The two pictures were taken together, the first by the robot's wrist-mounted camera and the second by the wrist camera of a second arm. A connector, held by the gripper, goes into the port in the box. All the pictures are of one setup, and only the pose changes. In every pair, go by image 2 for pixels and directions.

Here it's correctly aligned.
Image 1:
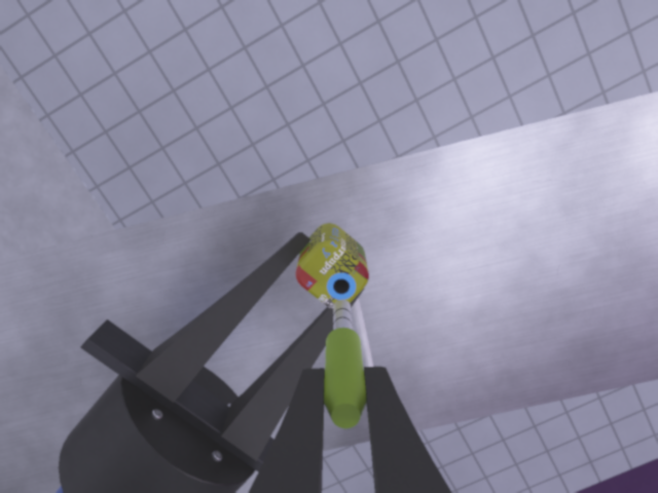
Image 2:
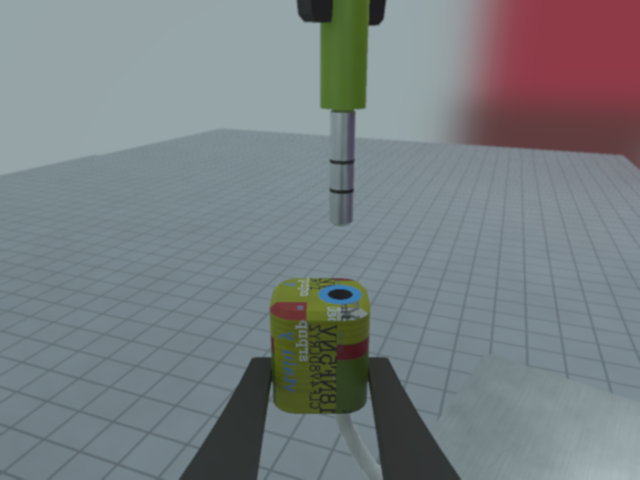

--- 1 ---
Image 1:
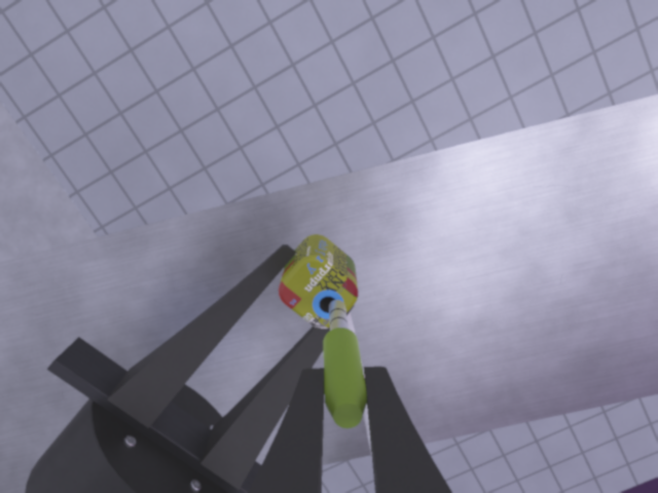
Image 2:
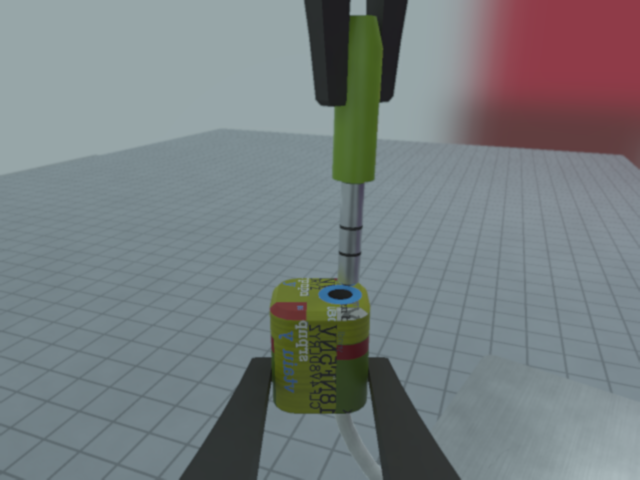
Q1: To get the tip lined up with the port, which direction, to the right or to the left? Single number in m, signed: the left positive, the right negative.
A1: 0.0022

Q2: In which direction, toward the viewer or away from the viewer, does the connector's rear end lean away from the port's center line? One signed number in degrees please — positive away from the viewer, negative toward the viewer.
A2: 1
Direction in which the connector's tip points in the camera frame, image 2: [-0.03, 0.95, 0.32]

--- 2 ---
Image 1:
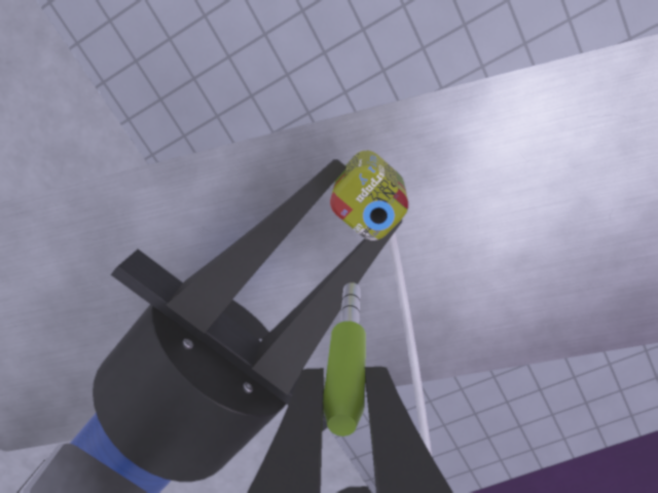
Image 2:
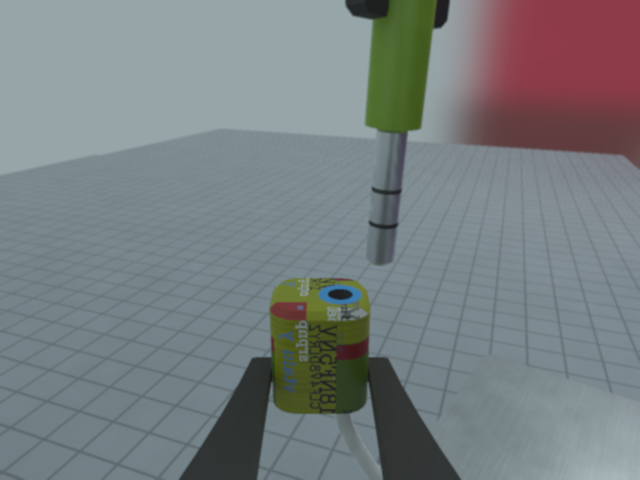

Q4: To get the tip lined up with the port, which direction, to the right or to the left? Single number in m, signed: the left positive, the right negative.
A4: 0.0095

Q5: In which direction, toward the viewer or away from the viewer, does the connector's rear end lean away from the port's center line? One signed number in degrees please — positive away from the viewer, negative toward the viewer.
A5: -2
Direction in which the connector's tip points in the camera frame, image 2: [-0.04, 0.92, 0.38]

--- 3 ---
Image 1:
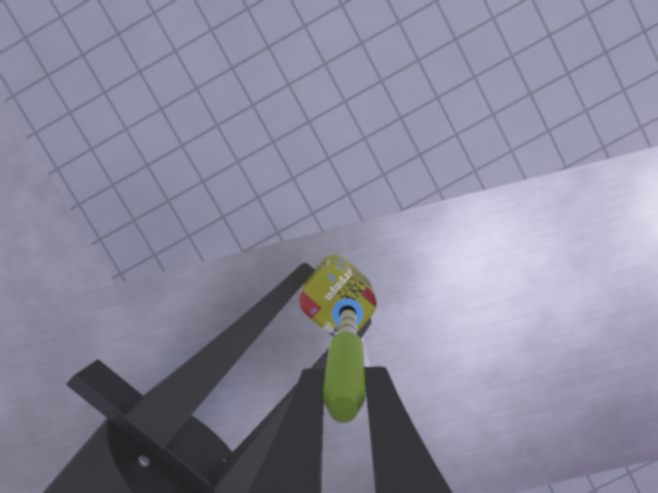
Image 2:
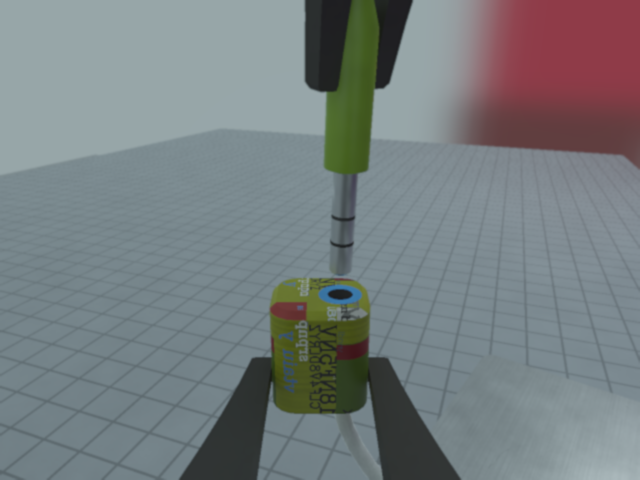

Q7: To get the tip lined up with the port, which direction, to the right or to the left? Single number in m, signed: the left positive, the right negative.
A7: -0.0001

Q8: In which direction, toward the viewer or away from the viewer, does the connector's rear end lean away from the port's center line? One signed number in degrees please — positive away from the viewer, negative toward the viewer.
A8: -5
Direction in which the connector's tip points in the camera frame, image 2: [-0.03, 0.90, 0.42]

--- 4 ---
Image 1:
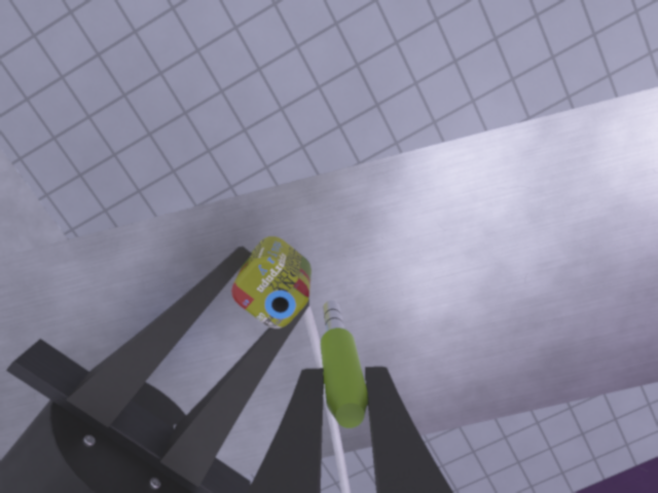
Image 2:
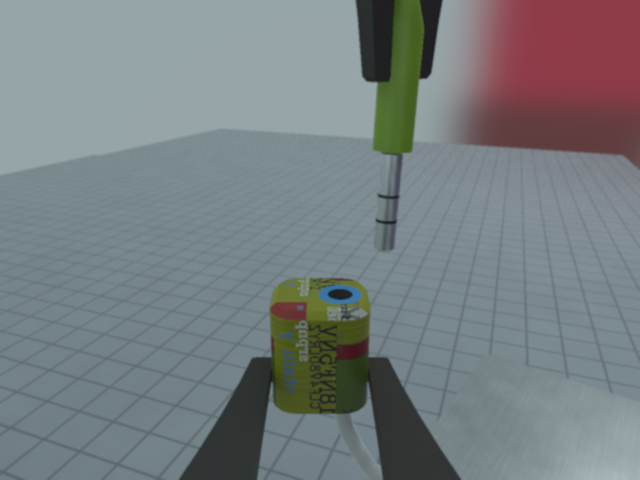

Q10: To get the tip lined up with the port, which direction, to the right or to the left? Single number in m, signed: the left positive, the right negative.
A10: 0.0123

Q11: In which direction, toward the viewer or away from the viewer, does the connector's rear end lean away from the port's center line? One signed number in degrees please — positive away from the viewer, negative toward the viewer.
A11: 3
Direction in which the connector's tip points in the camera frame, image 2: [-0.04, 0.95, 0.30]

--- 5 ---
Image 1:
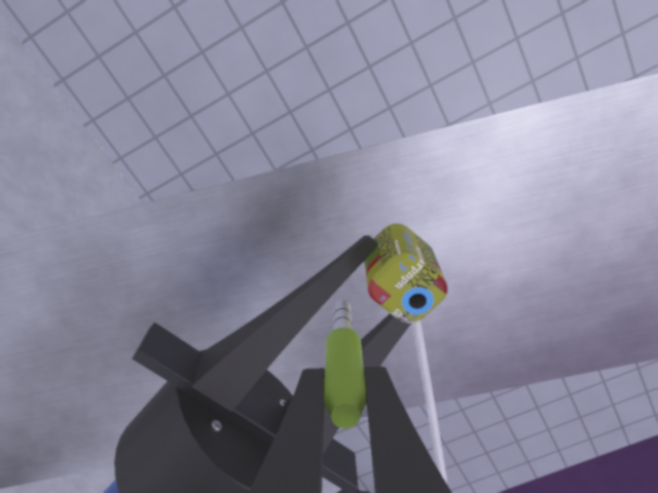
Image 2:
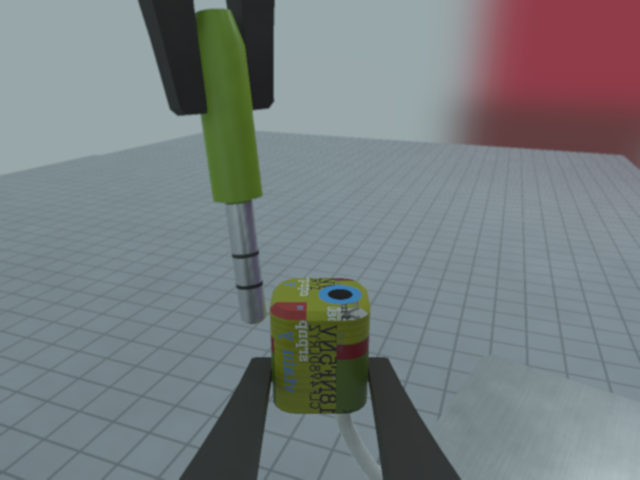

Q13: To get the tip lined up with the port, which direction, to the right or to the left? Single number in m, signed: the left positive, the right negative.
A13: -0.0223

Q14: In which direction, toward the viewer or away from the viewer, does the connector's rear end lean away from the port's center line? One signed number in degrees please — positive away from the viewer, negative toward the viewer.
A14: 6
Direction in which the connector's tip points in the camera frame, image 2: [0.09, 0.97, 0.24]
